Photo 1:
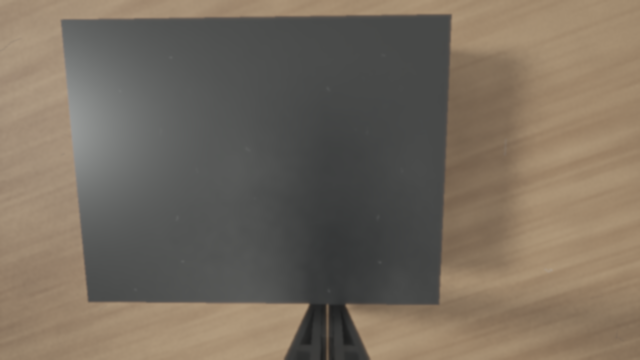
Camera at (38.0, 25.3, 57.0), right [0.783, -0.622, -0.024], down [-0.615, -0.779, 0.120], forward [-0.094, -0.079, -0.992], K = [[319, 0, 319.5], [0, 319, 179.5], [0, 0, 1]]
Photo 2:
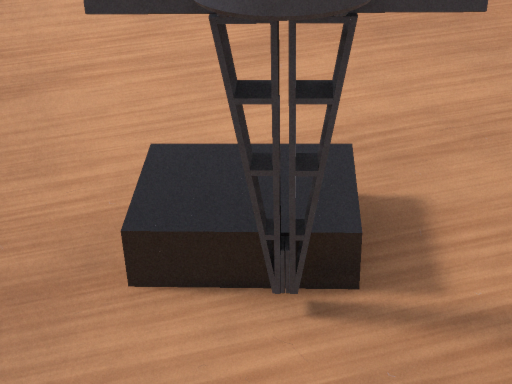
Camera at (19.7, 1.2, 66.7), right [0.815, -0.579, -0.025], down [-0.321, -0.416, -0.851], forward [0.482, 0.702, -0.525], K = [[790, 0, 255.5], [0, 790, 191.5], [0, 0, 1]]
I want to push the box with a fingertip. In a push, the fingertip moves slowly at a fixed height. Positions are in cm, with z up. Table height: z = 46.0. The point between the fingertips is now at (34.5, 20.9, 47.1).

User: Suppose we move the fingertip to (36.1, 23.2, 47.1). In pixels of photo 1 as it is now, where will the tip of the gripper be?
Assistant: (322, 229)

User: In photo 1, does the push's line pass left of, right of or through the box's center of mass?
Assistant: Right of it

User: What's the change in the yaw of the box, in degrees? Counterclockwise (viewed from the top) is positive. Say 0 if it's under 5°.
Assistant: 6

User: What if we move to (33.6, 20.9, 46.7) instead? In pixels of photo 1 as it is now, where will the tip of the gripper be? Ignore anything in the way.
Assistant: (306, 320)
